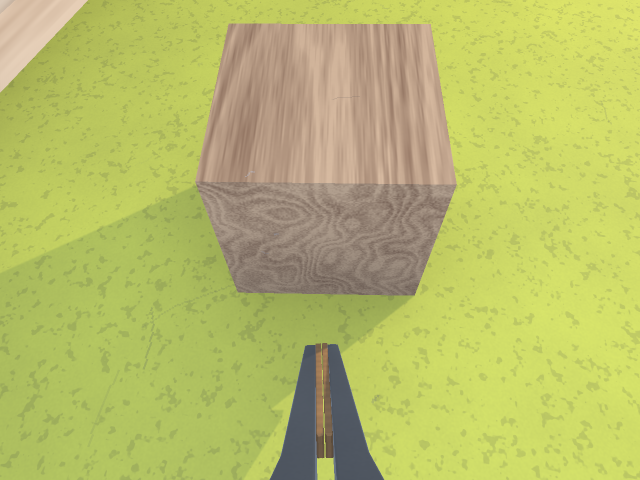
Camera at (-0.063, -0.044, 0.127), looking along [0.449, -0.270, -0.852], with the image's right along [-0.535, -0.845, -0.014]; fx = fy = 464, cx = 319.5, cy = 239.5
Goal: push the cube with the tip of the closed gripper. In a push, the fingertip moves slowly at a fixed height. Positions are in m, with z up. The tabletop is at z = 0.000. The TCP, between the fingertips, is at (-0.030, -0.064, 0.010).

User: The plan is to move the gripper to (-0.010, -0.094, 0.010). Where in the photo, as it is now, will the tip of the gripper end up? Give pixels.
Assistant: (371, 241)

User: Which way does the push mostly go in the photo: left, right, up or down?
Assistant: up

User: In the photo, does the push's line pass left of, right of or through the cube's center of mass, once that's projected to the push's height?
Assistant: Right of it

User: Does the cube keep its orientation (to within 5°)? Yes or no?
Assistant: No

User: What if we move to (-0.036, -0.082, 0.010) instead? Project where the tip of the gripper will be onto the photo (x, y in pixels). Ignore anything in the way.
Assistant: (391, 332)

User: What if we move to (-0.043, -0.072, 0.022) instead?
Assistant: (383, 362)

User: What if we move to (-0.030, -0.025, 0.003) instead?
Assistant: (189, 444)

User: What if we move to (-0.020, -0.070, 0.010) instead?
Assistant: (321, 307)
